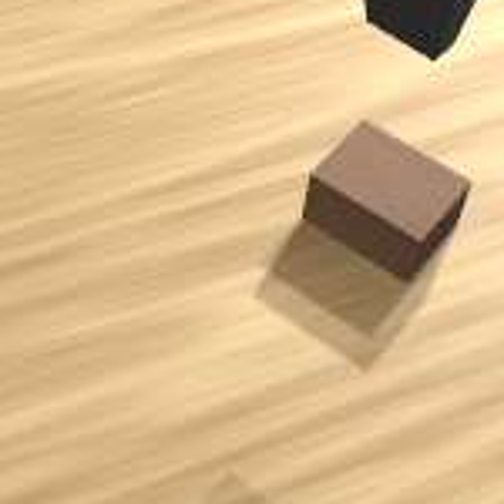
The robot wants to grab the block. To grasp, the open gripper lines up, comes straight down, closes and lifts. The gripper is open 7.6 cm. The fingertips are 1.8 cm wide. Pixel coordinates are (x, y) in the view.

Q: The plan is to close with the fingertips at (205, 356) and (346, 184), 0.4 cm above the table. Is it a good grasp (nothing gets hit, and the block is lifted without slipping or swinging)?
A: No
